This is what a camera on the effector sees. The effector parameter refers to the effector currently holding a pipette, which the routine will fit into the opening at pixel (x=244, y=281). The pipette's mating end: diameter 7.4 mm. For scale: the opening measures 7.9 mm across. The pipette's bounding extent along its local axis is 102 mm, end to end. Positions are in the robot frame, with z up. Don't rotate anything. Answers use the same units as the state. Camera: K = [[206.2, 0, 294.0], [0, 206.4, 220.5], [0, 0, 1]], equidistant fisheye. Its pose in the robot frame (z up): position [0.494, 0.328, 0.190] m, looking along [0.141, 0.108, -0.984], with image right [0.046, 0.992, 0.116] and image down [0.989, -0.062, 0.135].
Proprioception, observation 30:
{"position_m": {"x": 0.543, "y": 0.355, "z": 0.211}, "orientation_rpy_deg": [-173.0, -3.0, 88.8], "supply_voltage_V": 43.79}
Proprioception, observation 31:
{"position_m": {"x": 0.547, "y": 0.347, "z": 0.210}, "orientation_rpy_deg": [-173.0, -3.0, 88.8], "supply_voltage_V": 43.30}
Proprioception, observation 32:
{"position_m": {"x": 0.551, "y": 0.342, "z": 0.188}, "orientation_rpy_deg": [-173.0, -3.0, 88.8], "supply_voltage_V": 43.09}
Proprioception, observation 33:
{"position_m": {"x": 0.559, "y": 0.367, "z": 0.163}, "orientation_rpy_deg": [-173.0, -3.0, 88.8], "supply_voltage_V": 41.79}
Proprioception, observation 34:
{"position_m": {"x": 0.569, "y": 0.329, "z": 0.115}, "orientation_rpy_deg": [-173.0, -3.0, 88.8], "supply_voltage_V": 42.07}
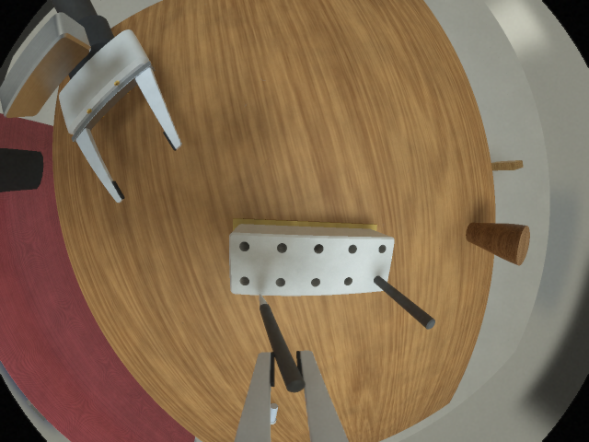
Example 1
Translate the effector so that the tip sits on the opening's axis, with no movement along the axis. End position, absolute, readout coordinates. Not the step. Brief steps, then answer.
Now at {"x": 0.569, "y": 0.329, "z": 0.115}
Move by {"x": -0.013, "y": -0.011, "z": 0.000}
x: 0.569 - 0.013 = 0.556
y: 0.329 - 0.011 = 0.318
z: 0.115 + 0.000 = 0.115
Final answer: {"x": 0.556, "y": 0.318, "z": 0.115}
